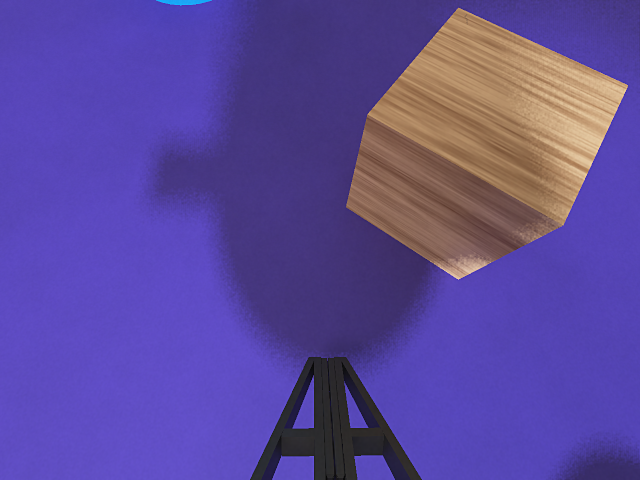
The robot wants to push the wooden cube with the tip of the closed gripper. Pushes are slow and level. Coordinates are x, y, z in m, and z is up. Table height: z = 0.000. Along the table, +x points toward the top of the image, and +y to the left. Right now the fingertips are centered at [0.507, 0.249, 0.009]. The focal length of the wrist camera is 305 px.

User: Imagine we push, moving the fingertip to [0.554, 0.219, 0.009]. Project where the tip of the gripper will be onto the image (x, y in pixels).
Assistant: [411, 217]

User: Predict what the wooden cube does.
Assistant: It slides along with almost no turn.
